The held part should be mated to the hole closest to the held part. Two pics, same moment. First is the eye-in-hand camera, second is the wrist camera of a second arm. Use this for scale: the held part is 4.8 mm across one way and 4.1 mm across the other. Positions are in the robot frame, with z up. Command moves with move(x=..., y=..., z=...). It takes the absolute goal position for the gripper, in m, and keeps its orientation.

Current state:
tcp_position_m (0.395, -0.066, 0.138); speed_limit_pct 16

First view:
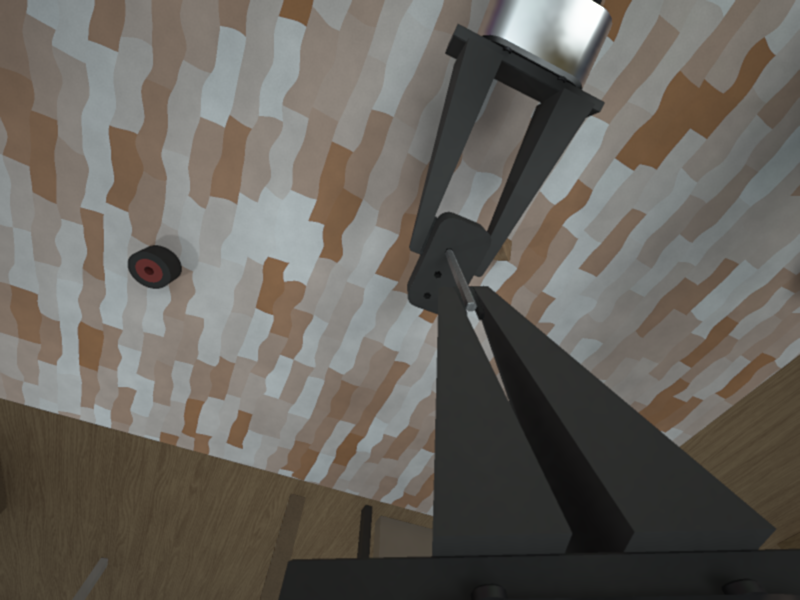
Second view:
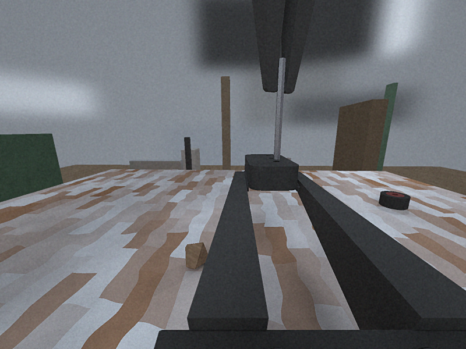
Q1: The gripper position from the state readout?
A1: (0.395, -0.066, 0.138)

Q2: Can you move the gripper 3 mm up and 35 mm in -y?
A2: move(x=0.395, y=-0.101, z=0.141)
